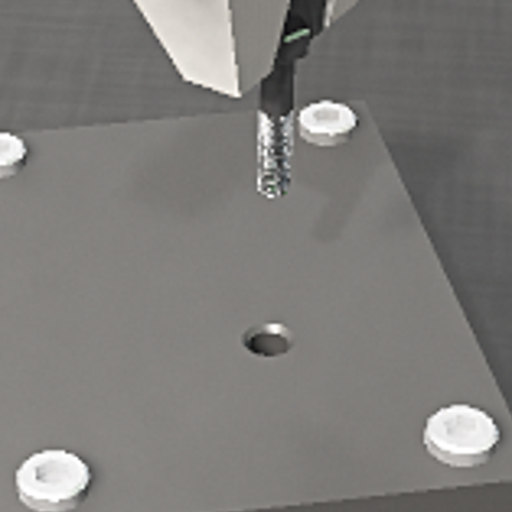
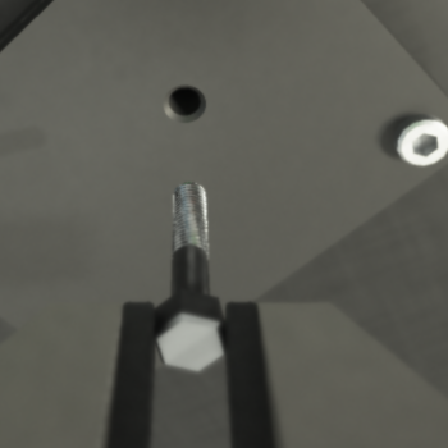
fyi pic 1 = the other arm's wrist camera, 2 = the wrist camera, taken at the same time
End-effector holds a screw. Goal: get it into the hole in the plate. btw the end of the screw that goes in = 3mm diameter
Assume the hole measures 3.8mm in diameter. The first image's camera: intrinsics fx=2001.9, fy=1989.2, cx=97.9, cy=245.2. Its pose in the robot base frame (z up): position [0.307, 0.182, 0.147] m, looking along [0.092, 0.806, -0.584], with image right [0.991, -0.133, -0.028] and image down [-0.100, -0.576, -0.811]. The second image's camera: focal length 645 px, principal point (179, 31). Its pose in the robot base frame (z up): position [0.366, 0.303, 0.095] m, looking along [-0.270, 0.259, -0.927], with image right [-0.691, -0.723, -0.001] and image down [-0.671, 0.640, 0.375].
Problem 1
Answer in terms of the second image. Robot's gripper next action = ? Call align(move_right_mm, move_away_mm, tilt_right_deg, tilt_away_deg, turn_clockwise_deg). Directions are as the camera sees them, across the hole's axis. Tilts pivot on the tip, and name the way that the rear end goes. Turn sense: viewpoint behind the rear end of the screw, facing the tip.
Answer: align(-0.3, 0.2, 1, 0, 0)
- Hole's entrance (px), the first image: (268, 339)
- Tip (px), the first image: (273, 188)
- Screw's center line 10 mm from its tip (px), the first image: (276, 93)
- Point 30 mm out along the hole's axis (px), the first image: (276, 69)
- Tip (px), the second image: (189, 194)
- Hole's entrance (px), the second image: (184, 104)
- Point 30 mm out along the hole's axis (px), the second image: (187, 297)
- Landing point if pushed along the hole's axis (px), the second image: (187, 102)
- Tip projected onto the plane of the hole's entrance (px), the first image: (268, 341)
